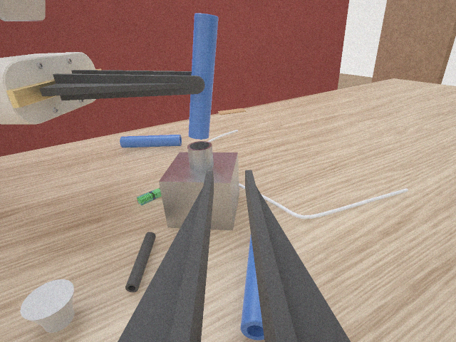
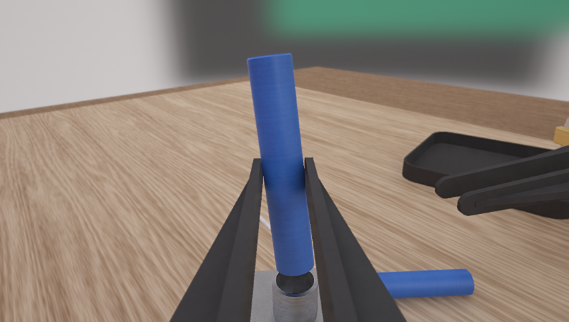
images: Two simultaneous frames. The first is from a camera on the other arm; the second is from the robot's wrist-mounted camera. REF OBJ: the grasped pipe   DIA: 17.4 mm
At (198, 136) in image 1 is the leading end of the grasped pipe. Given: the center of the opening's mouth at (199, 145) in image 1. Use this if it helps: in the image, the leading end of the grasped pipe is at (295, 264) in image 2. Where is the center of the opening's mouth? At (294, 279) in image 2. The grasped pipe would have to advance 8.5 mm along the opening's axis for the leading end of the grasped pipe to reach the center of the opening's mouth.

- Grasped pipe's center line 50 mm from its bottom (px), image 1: (202, 74)
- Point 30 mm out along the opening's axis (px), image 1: (196, 111)
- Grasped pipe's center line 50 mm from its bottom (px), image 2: (281, 158)
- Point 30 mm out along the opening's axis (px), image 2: (294, 224)
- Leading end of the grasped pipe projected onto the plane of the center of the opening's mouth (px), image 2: (295, 279)
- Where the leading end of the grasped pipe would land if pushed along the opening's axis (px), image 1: (199, 145)

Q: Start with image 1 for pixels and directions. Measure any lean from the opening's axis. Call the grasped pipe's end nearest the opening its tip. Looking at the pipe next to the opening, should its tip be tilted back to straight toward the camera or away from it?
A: Its tip should be tilted back away from the camera.

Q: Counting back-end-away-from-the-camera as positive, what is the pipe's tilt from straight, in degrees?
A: 3.0 degrees

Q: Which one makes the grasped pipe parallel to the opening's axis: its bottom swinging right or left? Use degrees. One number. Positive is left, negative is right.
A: -9.4

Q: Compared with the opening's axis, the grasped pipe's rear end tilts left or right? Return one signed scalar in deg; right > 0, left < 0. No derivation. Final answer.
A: 9.4

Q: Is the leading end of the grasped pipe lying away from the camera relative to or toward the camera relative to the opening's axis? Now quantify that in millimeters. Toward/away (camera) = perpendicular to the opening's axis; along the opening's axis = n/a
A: 0 mm
